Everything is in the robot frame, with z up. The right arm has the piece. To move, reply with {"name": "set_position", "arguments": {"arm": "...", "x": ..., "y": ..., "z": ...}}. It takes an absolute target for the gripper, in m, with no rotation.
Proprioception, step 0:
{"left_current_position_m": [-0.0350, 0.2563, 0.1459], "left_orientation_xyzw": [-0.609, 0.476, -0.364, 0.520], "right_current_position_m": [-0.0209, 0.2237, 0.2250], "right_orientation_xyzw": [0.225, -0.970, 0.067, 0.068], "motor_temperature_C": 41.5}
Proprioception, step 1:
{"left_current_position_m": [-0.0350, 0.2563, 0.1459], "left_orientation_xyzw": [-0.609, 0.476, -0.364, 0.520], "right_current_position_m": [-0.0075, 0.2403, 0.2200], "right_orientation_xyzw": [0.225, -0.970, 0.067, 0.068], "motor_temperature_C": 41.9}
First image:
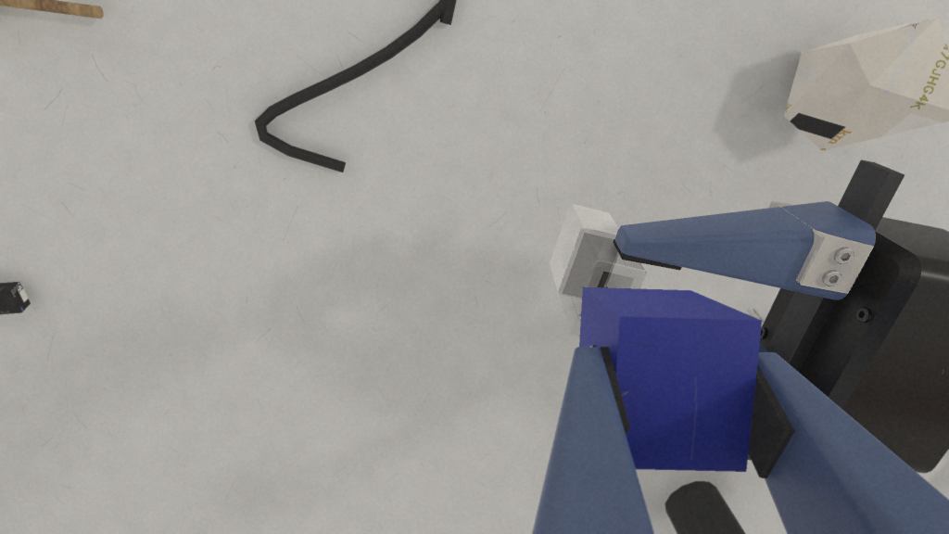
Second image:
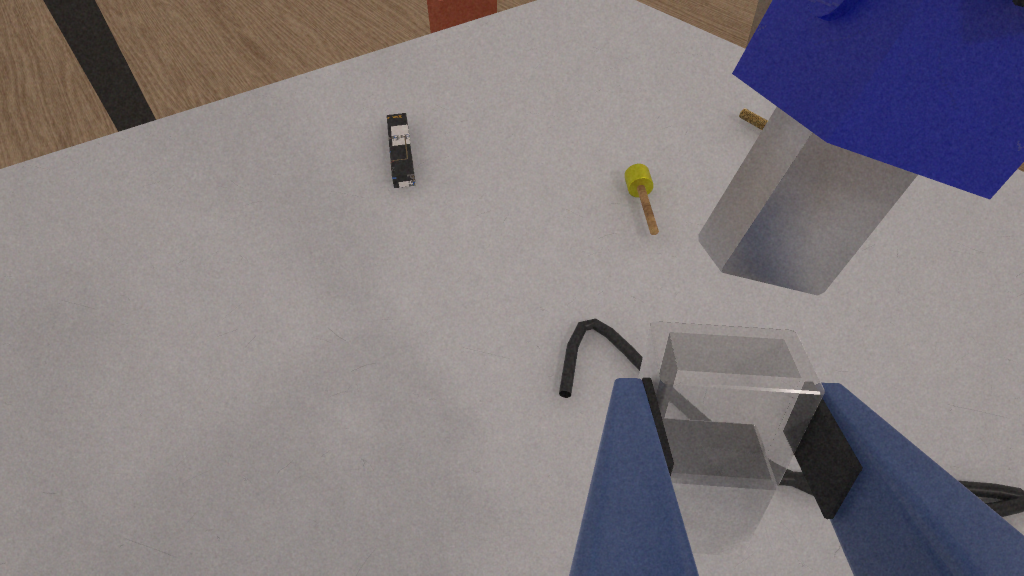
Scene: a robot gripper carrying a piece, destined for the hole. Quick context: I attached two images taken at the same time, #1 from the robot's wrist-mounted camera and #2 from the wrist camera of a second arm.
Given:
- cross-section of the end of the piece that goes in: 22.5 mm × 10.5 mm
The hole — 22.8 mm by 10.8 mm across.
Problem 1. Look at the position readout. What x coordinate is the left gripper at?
-0.0350 m

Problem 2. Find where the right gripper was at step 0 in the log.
[-0.0209, 0.2237, 0.2250]

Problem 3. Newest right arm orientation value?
[0.225, -0.970, 0.067, 0.068]

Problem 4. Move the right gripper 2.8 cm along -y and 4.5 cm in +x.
{"name": "set_position", "arguments": {"arm": "right", "x": 0.0375, "y": 0.2123, "z": 0.2200}}
